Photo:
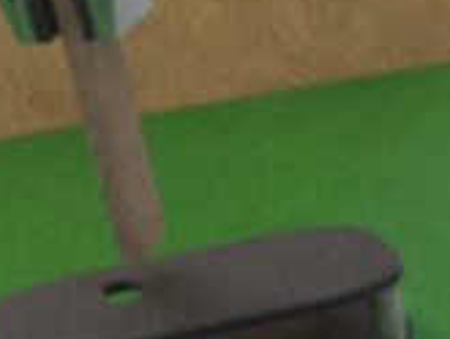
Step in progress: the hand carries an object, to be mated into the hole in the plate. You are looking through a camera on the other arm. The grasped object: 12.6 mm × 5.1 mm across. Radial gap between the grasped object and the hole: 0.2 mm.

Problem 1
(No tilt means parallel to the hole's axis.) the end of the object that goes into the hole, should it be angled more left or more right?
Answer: left
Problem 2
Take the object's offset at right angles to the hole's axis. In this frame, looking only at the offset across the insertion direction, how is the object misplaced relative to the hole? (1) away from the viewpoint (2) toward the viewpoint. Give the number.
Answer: 1
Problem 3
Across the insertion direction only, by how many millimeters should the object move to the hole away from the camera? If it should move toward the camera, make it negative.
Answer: -7 mm
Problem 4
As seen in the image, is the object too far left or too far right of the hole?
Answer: Too far right
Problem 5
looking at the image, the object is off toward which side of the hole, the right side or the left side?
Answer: the right side
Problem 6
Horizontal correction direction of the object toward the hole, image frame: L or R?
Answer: L
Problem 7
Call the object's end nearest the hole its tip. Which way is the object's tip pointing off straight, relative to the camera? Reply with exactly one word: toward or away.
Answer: away
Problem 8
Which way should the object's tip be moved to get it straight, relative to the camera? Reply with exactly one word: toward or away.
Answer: toward
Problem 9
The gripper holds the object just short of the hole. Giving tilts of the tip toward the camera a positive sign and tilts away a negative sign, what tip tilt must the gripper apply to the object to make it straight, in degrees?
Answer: +11°
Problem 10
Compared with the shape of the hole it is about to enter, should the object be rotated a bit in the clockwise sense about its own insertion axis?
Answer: No
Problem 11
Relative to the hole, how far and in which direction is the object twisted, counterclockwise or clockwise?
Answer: It's twisted 27° clockwise.
